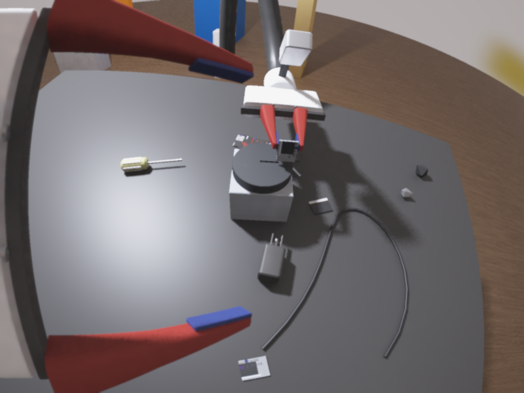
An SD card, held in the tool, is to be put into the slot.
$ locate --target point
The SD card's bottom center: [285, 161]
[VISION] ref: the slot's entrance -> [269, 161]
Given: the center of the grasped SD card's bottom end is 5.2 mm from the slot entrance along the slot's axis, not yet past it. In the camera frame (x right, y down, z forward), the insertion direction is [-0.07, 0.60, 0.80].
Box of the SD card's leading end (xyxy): [276, 159, 294, 162]
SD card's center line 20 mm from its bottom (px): [287, 148]
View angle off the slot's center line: 45°
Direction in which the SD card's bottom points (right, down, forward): [-0.08, 0.68, 0.73]
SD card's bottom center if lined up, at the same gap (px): [269, 159]
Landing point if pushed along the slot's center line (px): [284, 163]
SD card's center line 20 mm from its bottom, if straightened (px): [287, 149]
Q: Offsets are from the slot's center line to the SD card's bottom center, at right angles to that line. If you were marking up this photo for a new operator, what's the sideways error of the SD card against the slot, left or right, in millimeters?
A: Right, 20.3 mm
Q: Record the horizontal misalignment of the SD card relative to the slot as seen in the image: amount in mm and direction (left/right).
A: 20.3 mm right
